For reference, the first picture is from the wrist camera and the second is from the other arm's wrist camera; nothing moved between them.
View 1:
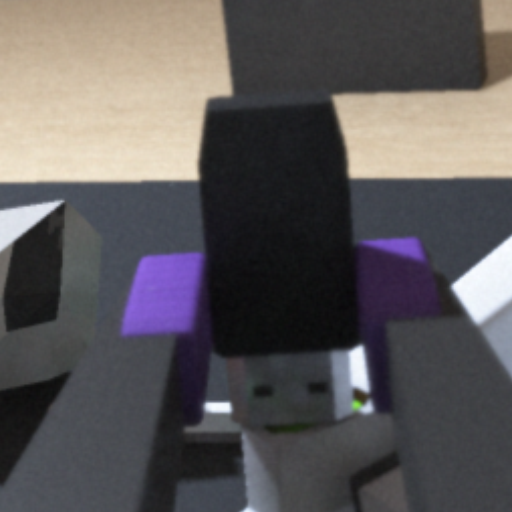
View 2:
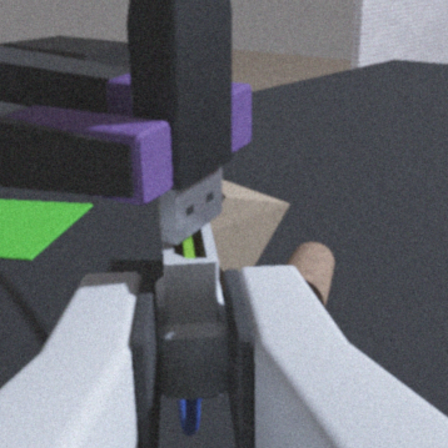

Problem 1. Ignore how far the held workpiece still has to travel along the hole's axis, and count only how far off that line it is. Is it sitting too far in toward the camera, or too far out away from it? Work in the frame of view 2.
Too far out away from it
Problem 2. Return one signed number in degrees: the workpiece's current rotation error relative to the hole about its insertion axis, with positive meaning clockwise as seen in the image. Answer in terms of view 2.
34
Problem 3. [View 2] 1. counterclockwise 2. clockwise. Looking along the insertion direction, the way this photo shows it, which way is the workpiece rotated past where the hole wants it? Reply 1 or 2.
2
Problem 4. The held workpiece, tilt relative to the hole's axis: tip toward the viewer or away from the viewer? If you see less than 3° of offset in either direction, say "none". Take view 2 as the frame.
none
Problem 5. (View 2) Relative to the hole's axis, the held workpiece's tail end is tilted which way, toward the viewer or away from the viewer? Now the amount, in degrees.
0°
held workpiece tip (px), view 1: (292, 416)
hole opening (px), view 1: (319, 411)
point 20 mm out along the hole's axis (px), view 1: (306, 244)
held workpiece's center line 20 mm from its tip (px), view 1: (279, 247)
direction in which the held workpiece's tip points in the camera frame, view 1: [0.08, 0.99, 0.14]
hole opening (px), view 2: (187, 239)
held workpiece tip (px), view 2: (188, 226)
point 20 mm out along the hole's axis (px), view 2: (183, 107)
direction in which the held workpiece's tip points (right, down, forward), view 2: [0.03, 0.87, 0.48]
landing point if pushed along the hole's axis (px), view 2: (188, 229)
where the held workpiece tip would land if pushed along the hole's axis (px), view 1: (293, 420)
